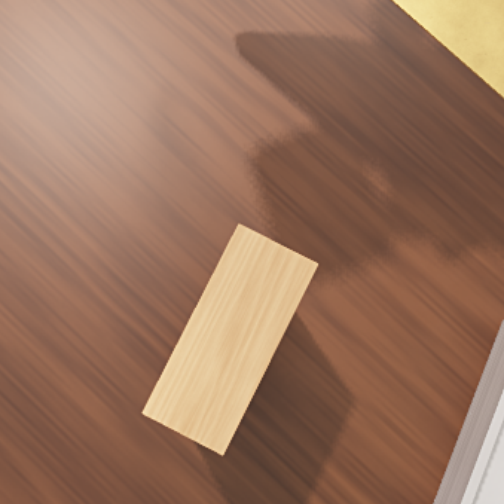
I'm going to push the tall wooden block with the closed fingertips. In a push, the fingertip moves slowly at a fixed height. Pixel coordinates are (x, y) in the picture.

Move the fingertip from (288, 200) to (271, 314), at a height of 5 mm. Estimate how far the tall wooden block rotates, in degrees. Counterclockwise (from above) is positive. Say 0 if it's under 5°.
-19
